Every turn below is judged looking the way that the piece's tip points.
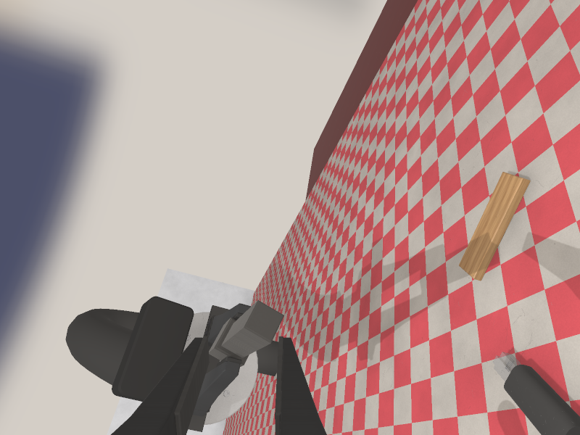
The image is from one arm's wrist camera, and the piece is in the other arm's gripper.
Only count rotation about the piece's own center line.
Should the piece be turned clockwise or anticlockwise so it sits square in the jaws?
Clockwise

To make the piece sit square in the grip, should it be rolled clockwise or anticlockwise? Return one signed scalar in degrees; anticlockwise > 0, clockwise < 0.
-15
